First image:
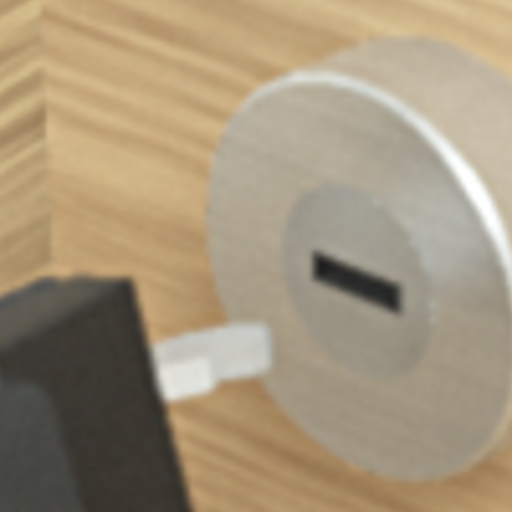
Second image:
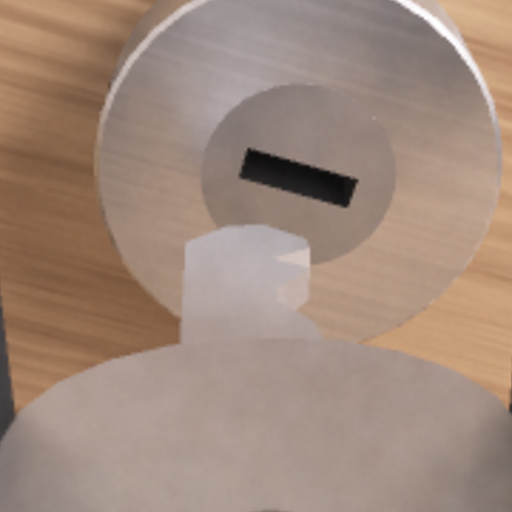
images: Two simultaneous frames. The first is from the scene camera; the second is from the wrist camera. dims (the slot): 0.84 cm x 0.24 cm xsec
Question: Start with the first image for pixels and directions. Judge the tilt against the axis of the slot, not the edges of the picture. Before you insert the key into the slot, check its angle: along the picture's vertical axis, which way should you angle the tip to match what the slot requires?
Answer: Up
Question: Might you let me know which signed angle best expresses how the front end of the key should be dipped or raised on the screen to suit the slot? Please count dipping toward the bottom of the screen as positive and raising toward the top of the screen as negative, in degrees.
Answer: -4°
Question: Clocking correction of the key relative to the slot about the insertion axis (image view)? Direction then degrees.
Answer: CW 18 deg
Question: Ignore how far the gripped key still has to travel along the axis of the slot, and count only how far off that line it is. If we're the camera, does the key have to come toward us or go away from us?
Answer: toward us
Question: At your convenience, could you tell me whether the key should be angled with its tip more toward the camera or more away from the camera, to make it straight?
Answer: Toward
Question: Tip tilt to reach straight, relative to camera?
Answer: 3° toward the camera.
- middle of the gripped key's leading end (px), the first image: (257,339)
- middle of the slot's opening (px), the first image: (356,282)
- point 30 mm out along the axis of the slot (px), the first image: (34,441)
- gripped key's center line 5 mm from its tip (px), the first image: (205,359)
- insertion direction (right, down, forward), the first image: [0.65, -0.32, 0.68]
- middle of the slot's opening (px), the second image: (298,178)
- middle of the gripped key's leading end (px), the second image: (246,240)
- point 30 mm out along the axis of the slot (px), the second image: (317,396)
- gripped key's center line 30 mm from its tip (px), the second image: (262,457)
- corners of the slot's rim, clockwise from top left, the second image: (247,147), (358,179), (347,208), (238,177)
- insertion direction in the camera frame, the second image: [0.00, -0.47, 0.88]
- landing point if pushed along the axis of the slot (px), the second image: (247,201)
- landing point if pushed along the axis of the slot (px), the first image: (324,306)
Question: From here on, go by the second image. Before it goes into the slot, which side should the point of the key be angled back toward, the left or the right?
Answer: It should be angled back toward the right.
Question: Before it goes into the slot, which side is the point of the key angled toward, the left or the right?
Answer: It's angled toward the left.
